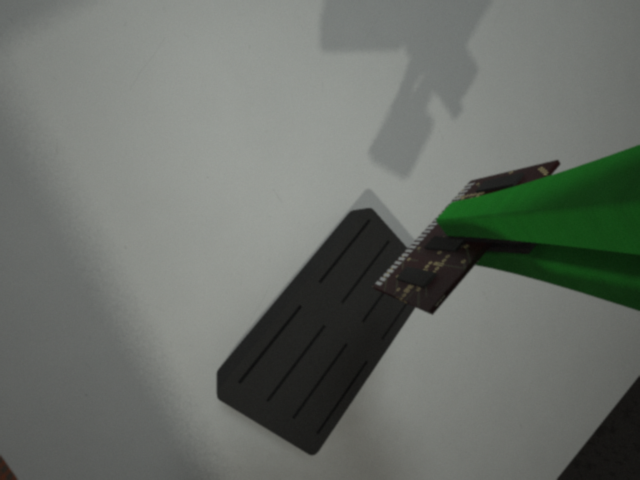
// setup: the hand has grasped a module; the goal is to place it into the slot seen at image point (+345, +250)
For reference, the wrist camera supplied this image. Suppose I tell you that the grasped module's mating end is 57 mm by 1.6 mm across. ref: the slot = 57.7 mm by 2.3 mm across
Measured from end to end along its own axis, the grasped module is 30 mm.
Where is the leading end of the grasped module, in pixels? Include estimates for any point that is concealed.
(424, 232)
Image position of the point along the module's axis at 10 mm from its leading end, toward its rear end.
(444, 232)
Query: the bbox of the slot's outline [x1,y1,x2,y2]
[318, 218, 370, 283]
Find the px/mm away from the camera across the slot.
1.3
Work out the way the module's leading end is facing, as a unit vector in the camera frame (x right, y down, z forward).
[-0.26, -0.02, 0.96]
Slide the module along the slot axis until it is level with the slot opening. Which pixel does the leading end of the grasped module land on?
(330, 232)
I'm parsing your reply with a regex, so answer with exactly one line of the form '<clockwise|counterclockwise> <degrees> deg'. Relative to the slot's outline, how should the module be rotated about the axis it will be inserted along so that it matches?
counterclockwise 4 deg
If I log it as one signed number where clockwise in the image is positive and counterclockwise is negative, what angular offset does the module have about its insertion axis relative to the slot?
4°
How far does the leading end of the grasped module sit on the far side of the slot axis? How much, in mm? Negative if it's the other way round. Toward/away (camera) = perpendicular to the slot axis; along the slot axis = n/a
-12.7
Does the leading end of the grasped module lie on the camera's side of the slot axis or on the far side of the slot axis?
Camera's side
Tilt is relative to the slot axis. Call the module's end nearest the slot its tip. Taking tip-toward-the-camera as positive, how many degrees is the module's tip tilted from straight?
-7 degrees
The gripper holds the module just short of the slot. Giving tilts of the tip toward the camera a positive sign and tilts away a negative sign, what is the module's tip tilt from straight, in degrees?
-7°
